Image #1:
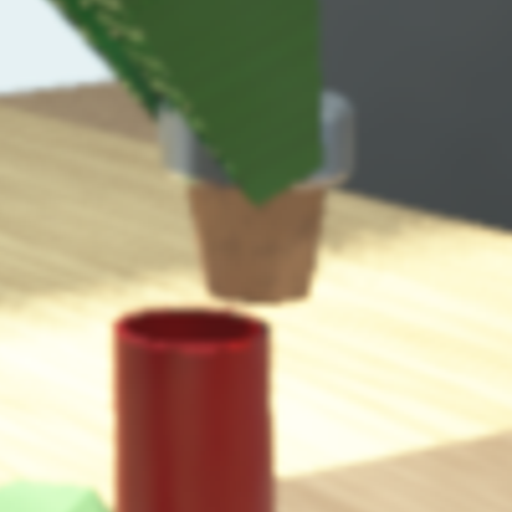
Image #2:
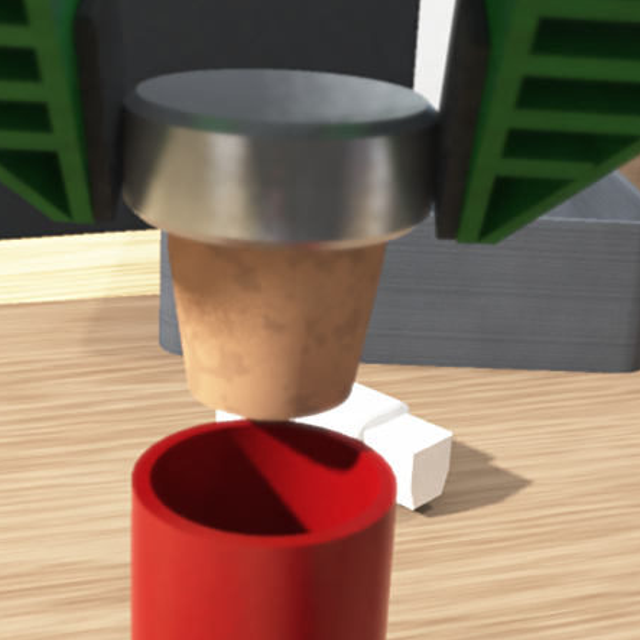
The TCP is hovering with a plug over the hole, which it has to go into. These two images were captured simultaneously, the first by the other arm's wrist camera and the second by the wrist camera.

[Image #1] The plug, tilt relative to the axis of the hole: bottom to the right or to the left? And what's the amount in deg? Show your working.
Bottom at (258, 292)
10 mm back along its center line: (257, 218)
If it were straight, that would be at (257, 218)
The difference has a component of 0.0 px to the left
At about 7.5 px/mm, that's 0.0 / 7.5 = 0.0 mm
Its top leans asin(0.0 / 10) = 0° that way
Answer: 0°

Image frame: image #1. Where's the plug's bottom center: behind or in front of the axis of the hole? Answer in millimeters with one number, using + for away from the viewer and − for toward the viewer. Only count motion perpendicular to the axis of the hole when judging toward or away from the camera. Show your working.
Image #1: bottom at (258, 292), hole at (191, 326)
Image #2: bottom at (270, 384), hole at (265, 475)
Let g be the gap along the axis, d the offset away from image #1's camera, and s the offset to the right in image #1
s ≈ 8.9 mm
In image #1 it looks 4.6 mm out along the axis: 0.96 g + 0.27 d = 4.6
In image #2 it looks 0.1 mm across the axis (right is positive): -0.95 d + 0.3 s = 0.1
Solving: g = 4.0 mm, d = 2.7 mm
Answer: +2.7
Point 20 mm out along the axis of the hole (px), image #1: (189, 177)
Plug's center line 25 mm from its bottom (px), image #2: (282, 104)
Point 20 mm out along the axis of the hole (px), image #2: (275, 243)
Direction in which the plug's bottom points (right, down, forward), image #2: [-0.05, 0.95, 0.31]
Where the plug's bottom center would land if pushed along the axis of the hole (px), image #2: (269, 426)
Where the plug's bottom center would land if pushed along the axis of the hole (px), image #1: (258, 322)
